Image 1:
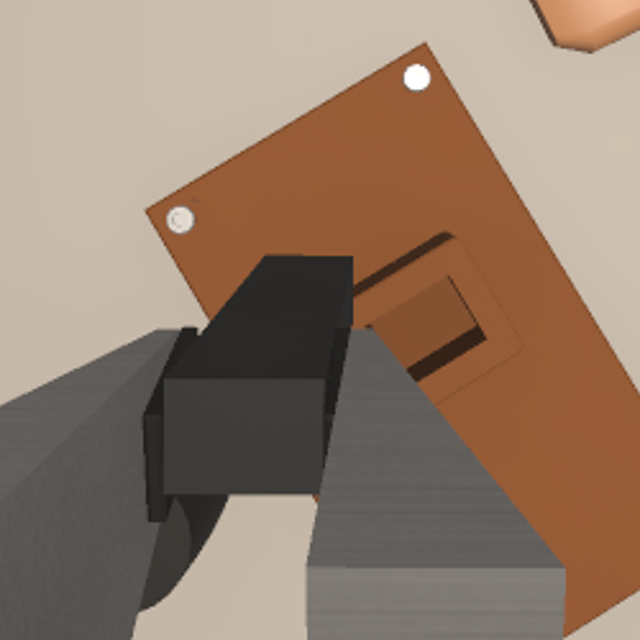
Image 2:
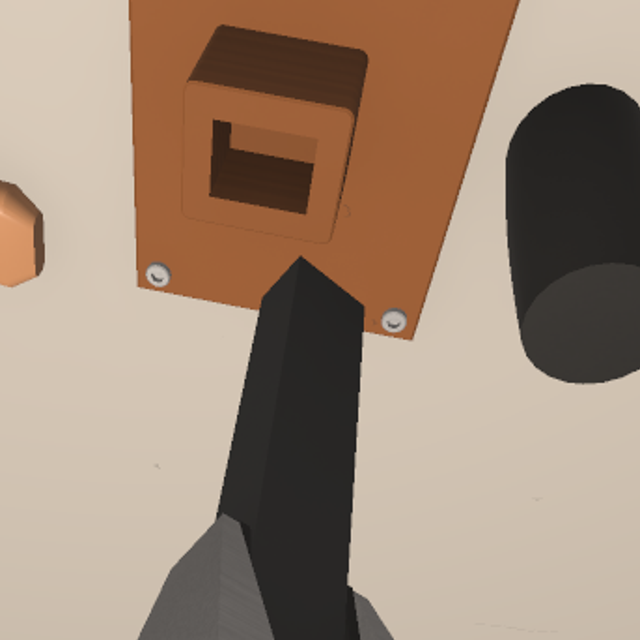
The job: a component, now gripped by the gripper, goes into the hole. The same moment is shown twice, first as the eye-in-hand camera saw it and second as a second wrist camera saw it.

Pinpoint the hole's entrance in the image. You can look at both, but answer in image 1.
x=426, y=332

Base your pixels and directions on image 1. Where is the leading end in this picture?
x=309, y=287

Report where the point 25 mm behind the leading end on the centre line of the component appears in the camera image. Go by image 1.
x=296, y=316

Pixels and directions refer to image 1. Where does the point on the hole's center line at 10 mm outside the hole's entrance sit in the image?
x=429, y=341

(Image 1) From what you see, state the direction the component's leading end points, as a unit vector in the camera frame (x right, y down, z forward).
[0.01, 0.00, 1.00]

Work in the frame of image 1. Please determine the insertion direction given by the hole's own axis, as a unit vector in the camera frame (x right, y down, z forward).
[-0.02, 0.07, 1.00]

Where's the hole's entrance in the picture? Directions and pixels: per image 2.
x=261, y=168

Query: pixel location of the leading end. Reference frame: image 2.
x=313, y=301

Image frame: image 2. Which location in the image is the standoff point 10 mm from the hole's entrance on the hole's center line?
x=250, y=199

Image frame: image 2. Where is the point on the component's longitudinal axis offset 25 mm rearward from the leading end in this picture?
x=301, y=391

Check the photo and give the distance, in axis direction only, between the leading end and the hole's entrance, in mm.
7.9 mm

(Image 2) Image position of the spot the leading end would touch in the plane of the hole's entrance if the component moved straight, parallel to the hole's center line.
x=319, y=276

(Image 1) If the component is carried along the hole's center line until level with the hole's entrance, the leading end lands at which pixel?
x=311, y=282

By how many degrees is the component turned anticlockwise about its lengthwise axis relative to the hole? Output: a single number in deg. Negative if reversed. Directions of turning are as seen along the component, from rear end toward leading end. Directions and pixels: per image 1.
-31

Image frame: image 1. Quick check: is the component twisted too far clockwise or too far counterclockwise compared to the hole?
clockwise

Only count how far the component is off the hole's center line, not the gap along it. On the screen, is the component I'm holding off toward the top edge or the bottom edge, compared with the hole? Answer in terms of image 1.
top

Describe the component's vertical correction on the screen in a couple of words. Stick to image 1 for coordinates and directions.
Move it down

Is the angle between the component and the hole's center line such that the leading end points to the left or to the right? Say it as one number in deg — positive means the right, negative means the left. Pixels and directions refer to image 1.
1

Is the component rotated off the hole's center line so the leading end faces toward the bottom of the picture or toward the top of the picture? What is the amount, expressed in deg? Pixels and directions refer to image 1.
up, 4 deg

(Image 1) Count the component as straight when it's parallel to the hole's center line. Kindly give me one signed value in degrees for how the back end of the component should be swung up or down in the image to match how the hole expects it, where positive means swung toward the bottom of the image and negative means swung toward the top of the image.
-4°
